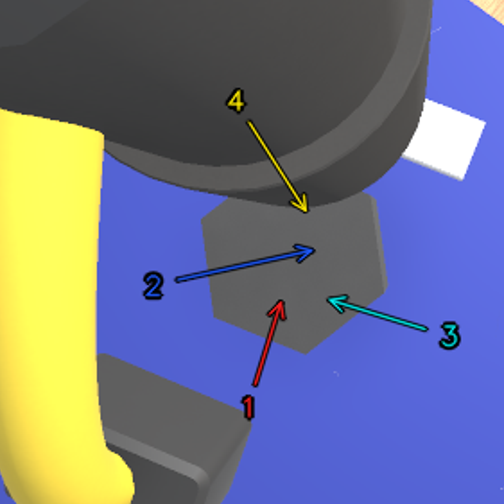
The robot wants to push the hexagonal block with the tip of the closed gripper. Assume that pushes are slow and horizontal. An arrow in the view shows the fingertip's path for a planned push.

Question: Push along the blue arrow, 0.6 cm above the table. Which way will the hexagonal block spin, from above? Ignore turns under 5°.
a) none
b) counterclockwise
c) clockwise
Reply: a
